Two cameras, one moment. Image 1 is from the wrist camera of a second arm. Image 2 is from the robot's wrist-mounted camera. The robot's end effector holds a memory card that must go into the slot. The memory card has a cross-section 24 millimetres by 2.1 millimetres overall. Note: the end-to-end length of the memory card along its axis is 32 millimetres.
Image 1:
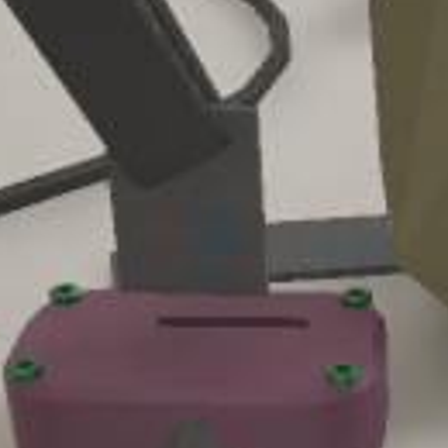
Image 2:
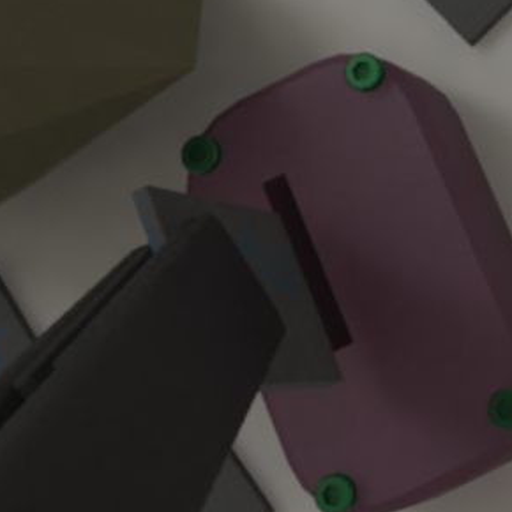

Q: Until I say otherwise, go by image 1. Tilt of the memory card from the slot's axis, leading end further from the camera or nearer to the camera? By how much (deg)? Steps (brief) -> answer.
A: If it were straight, the memory card would be seen about 63° from end-on
It's seen about 63° from end-on
Its rear end leans 63 - 63 = 0°
Answer: 0°
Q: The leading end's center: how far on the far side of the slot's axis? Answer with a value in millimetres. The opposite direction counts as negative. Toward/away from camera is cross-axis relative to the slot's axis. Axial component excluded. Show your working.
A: Image 1: leading end at (195, 292), slot at (231, 322)
Image 2: leading end at (304, 299), slot at (307, 262)
Let g be the gap along the axis, d the offset away from image 1's camera, and s the offset to the right in image 1
s ≈ -5.5 mm
In image 1 it looks 5.3 mm out along the axis: 0.88 g + 0.47 d + 0.01 s = 5.3
In image 2 it looks 4.8 mm across the axis (down is positive): 0.69 d - 0.72 s = 4.8
Solving: g = 5.4 mm, d = 1.2 mm
Answer: 1.2
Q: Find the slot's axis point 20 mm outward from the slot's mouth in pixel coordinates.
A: (221, 211)
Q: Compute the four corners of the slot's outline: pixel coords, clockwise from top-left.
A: (157, 316), (309, 318), (306, 328), (153, 326)
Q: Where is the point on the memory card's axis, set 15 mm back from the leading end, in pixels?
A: (188, 208)
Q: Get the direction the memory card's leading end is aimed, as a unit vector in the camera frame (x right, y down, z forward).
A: [-0.02, 0.84, 0.55]
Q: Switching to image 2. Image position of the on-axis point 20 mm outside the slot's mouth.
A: (236, 254)
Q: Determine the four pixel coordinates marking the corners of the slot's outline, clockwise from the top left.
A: (261, 184), (284, 172), (353, 342), (330, 354)
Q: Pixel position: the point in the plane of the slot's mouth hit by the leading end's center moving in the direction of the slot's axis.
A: (322, 300)
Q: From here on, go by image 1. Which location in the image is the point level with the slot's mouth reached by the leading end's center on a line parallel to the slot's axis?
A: (198, 321)
